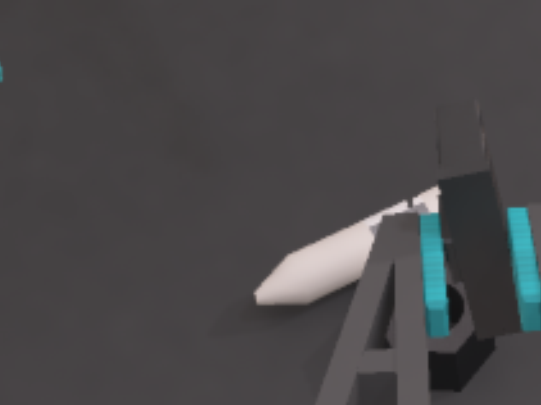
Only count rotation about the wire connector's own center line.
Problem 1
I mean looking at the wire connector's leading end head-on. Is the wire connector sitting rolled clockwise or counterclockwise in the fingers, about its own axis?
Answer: clockwise

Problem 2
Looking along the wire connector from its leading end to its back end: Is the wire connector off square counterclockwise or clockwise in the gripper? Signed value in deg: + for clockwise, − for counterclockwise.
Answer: 8
